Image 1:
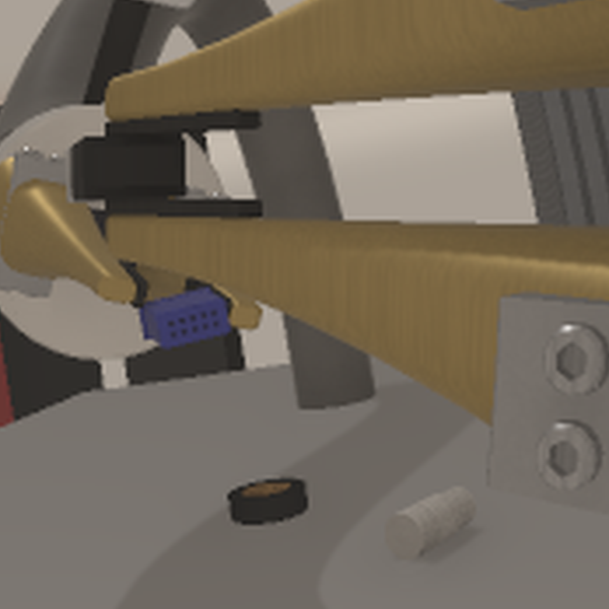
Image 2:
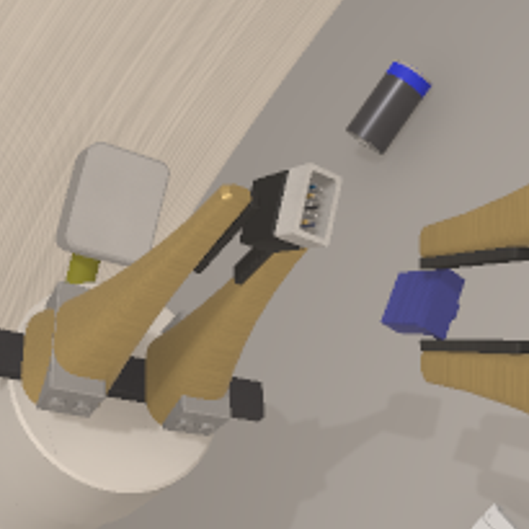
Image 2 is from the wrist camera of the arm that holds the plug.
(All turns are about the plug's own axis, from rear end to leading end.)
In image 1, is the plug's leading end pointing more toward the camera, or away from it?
Toward
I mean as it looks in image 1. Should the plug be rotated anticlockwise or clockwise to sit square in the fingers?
Clockwise
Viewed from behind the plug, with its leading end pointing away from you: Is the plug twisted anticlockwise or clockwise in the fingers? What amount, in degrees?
25° clockwise
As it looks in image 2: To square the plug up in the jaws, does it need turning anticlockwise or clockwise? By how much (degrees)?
25° anticlockwise
